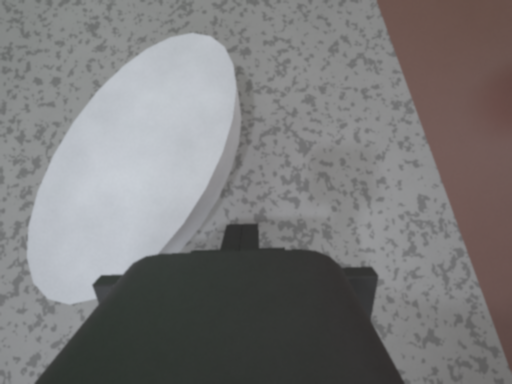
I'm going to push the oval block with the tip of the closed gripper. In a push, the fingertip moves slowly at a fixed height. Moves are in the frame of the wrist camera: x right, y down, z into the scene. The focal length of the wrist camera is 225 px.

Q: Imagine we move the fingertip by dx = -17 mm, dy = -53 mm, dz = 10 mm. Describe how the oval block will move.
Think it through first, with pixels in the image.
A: The push goes from (243, 235) to (216, 146).
In the image, it goes mostly up.
The center of mass is at (152, 163). Projected to the push's height, it's at (157, 166).
The push's line passes right of the center of mass.
Pushing up, right of the center of mass, turns it counterclockwise.
Answer: It slides, and turns counterclockwise by about 20° (seen from above).

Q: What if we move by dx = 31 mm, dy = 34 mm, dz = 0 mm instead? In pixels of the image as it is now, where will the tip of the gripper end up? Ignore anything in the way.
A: (297, 295)

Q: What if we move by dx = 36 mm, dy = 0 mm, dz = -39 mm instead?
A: (327, 254)
